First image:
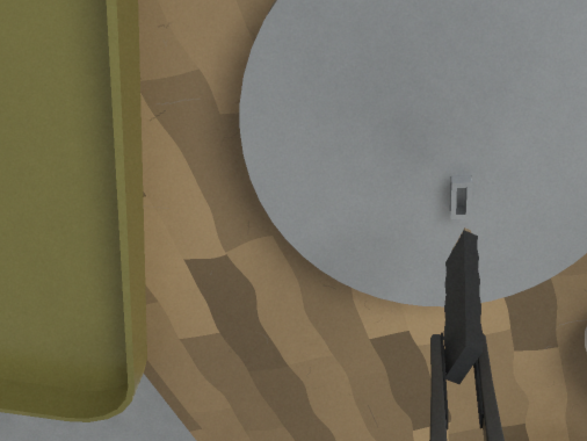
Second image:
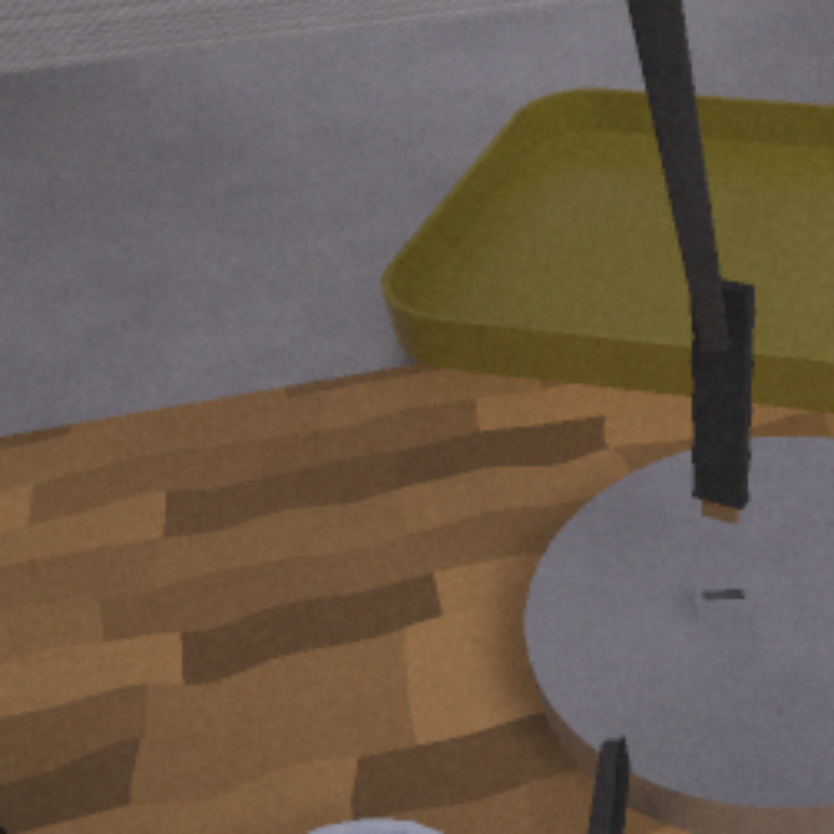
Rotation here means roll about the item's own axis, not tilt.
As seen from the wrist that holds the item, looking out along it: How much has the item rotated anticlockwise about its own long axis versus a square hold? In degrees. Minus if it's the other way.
-26

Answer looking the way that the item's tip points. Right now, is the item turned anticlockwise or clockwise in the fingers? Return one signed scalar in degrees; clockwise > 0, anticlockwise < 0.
26

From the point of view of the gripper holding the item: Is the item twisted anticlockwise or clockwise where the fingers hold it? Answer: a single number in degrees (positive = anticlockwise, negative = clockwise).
-26

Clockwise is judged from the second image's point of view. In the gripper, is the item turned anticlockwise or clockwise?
Clockwise

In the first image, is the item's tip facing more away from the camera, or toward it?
Away
